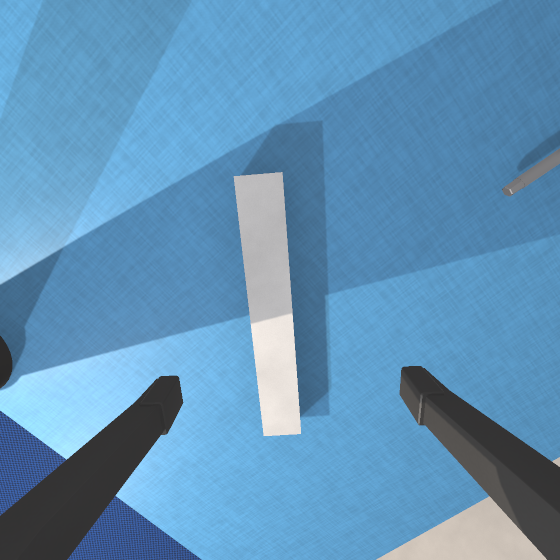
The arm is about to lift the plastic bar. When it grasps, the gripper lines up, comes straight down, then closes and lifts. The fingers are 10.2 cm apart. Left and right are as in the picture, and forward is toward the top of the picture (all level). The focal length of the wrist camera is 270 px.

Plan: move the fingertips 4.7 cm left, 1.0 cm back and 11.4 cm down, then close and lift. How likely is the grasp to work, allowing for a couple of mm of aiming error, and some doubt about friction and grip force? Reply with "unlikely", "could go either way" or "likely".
could go either way

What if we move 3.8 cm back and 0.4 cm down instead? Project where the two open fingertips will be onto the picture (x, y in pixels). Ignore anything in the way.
(191, 447) and (387, 440)

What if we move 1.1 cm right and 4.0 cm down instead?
(223, 347) and (390, 340)
